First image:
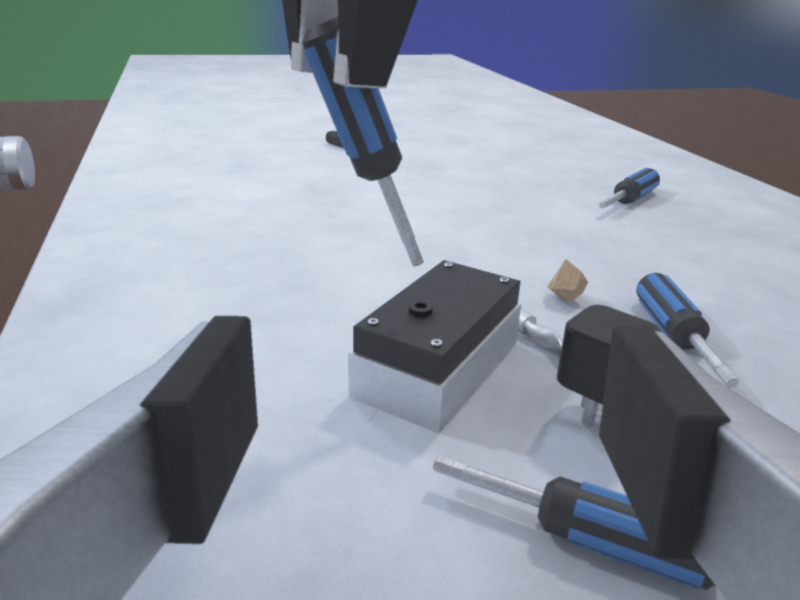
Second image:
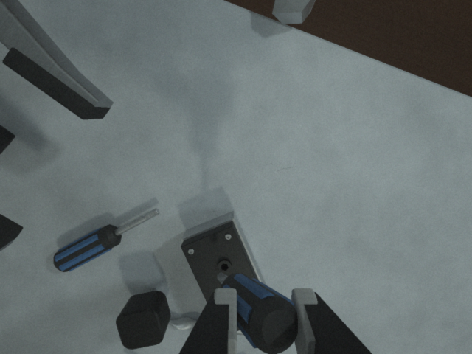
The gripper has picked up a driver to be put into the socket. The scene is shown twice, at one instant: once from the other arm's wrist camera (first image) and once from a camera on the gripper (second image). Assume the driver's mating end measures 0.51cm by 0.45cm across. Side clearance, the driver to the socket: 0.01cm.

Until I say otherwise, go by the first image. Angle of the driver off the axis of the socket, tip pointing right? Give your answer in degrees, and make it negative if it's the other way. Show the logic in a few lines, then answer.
Tip at (418, 263)
50 mm back along its center line: (367, 135)
If it were straight, that would be at (425, 126)
The difference has a component of 57.8 px left
At about 2.99 px/mm, that's 57.8 / 2.99 = 19.3 mm
Its rear end leans asin(19.3 / 50) = 23° that way, so its tip points right
So: 23
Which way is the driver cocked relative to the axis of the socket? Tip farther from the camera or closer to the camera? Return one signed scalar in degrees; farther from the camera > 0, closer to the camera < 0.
-1
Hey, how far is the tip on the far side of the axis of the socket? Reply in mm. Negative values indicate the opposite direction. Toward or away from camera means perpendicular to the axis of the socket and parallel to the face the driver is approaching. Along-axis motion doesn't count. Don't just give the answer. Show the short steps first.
The first image: tip at (418, 263), socket at (420, 305)
The second image: tip at (220, 276), socket at (224, 267)
Let g be the gap along the axis, d the offset away from the first image's camera, and s the offset to the right in the first image
s ≈ -1.8 mm
In the first image it looks 15.4 mm out along the axis: 0.88 g + 0.48 d = 15.4
In the second image it looks -1.8 mm across the axis (right is positive): 0.83 d - 0.56 s = -1.8
Solving: g = 19.3 mm, d = -3.4 mm
So: -3.4
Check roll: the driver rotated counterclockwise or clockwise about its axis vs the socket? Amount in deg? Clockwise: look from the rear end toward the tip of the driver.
Can't tell exactly from this view: probably between 43° clockwise and 12° clockwise. I'd look again from closer, or from another side.
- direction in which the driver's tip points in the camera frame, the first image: [0.35, 0.84, 0.41]
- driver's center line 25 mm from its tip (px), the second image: (230, 285)
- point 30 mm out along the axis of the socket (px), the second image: (222, 291)
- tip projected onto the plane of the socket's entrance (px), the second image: (222, 262)
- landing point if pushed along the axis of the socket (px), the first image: (415, 309)
